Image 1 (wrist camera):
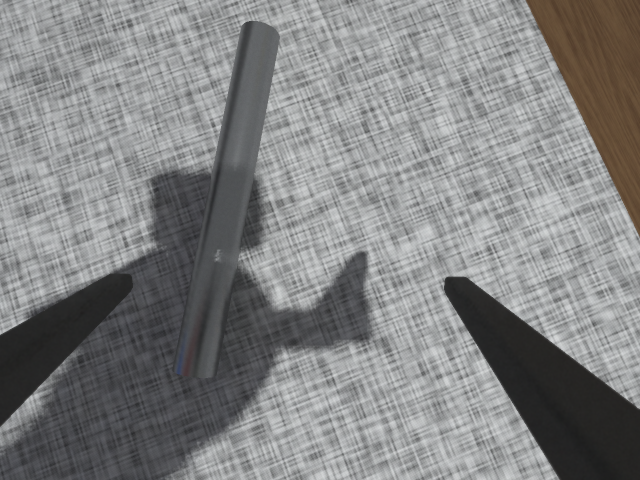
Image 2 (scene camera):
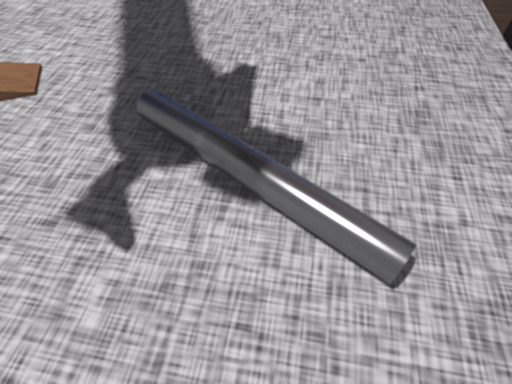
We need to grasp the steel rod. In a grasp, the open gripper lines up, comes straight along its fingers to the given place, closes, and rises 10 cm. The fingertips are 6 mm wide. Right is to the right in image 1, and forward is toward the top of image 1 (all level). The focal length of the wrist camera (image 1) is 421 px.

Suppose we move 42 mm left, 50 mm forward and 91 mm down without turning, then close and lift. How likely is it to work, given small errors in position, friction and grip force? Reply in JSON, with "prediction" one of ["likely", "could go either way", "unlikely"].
{"prediction": "likely"}
